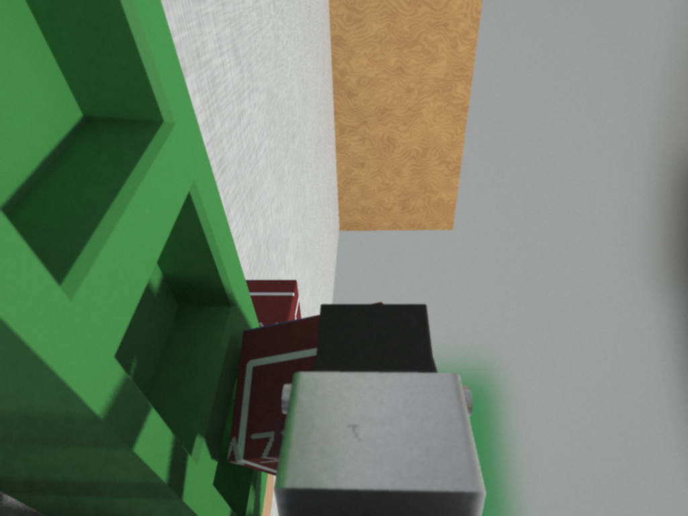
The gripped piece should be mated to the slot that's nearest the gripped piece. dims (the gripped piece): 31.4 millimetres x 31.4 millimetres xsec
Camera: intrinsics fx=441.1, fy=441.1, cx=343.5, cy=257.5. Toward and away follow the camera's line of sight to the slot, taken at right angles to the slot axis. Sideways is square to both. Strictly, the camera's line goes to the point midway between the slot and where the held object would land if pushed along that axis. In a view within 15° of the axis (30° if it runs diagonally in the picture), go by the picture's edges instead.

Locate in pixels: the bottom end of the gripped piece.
(267, 408)
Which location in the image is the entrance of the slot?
(247, 431)
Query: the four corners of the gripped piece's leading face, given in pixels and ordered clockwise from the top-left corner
(242, 333), (296, 371), (291, 479), (227, 459)
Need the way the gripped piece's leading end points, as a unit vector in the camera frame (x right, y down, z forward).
[-0.93, 0.23, 0.29]
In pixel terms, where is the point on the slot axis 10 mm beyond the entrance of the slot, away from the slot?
(282, 432)
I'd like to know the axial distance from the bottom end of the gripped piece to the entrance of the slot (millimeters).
7.7 mm
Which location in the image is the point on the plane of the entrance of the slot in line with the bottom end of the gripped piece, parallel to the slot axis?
(239, 407)
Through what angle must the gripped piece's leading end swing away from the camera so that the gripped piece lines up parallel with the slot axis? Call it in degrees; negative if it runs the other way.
-18.1
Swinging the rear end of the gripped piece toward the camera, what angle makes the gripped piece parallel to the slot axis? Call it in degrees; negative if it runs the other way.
-18.1
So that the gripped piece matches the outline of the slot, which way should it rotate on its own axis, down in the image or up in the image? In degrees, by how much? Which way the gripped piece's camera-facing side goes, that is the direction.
up, 9.6°
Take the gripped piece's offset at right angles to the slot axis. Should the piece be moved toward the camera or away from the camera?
away from the camera
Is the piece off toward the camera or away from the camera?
toward the camera
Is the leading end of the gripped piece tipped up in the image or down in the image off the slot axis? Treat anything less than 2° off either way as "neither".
down
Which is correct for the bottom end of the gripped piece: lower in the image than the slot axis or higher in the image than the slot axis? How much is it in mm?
higher, 6.2 mm
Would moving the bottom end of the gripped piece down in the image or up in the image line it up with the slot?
down
